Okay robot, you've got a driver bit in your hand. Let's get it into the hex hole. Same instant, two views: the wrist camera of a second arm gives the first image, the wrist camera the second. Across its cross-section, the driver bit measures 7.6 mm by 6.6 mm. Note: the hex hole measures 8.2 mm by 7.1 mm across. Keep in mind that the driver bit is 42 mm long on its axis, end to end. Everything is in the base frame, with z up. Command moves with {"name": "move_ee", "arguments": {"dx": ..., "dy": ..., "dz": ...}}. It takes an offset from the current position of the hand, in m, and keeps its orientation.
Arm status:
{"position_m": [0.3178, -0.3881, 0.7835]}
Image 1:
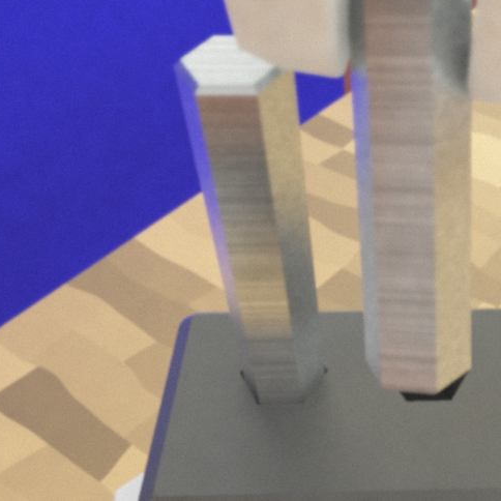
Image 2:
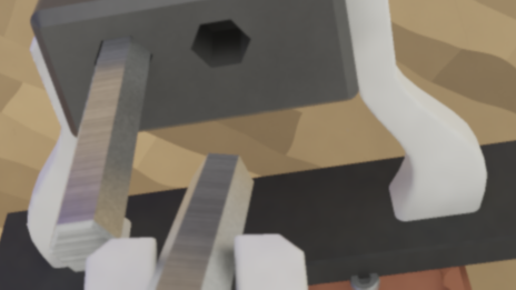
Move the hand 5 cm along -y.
{"name": "move_ee", "arguments": {"dx": 0.0000, "dy": -0.0500, "dz": 0.0000}}
